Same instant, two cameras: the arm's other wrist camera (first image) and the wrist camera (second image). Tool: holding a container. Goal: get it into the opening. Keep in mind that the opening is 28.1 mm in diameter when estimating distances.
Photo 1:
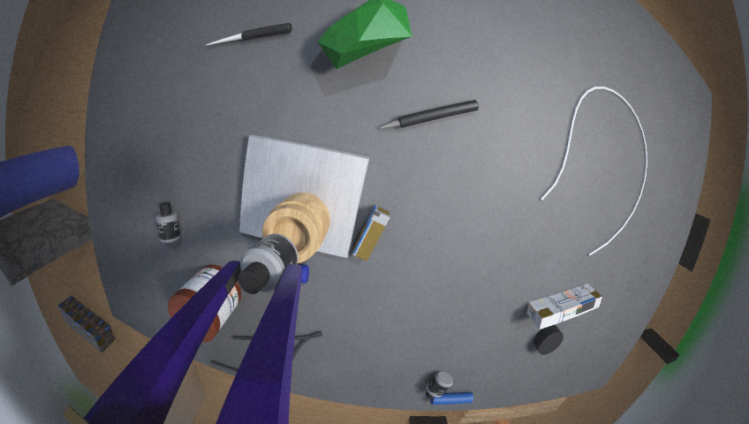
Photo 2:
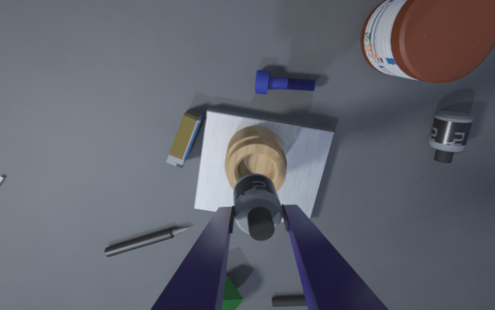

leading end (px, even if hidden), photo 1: (279, 252)
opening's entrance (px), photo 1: (289, 237)
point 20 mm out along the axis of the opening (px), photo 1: (280, 248)
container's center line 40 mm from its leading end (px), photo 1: (250, 281)
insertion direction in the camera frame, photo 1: [0.00, -0.28, 0.96]
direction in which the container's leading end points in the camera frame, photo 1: [0.07, -0.23, 0.97]
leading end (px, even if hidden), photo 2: (254, 191)
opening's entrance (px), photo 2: (256, 172)
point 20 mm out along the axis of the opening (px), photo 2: (257, 184)
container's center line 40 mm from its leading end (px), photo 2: (261, 228)
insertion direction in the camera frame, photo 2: [-0.01, -0.33, 0.94]
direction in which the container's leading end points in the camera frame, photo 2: [-0.08, -0.38, 0.92]
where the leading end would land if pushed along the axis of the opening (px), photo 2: (253, 173)
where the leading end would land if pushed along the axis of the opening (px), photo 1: (292, 236)
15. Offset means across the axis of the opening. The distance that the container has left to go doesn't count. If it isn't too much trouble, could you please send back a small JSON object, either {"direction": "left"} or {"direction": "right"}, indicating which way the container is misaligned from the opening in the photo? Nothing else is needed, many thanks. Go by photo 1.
{"direction": "right"}
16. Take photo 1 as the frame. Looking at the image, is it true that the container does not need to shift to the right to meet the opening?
Yes
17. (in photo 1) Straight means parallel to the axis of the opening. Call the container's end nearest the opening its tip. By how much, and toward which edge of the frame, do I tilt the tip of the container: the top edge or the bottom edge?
2.8° toward the top edge
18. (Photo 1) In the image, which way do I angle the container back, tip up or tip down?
Tip up
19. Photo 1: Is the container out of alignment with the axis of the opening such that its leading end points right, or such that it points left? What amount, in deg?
right, 4.0°
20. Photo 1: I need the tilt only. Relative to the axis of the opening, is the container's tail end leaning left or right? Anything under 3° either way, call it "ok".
left
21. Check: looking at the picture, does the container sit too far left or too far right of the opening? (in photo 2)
Too far left
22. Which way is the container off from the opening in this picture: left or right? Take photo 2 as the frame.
left
